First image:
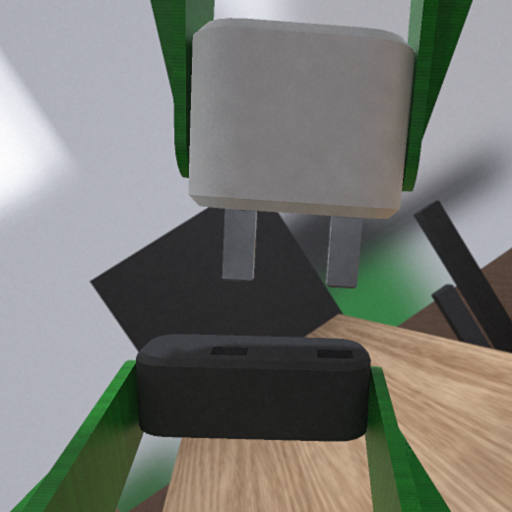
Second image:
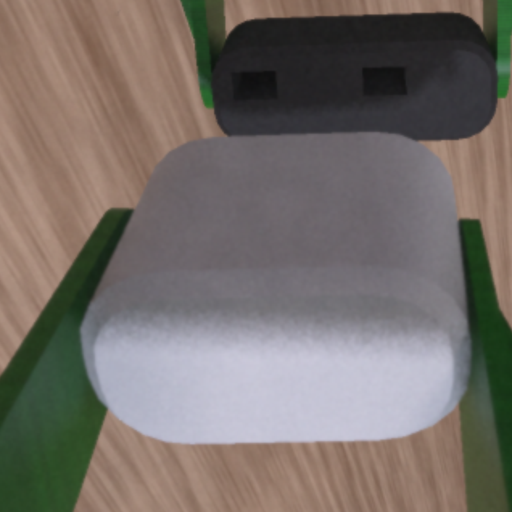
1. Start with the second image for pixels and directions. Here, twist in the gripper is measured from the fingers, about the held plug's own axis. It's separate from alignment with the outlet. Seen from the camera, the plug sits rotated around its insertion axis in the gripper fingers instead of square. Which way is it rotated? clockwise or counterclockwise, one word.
counterclockwise
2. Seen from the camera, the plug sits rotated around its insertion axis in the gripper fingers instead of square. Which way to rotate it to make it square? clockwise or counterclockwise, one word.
clockwise
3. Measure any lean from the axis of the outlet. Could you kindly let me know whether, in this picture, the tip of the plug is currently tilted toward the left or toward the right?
The tip is tilted toward the right.
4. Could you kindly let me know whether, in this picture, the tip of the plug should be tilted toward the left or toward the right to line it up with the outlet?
The tip should be tilted toward the left.
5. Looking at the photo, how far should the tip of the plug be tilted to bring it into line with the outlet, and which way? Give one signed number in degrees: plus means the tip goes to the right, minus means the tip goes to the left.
-2°
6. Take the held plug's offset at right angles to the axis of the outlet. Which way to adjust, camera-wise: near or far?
Near.
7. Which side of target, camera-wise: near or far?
Far.
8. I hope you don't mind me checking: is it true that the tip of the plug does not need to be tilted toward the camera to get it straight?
Yes
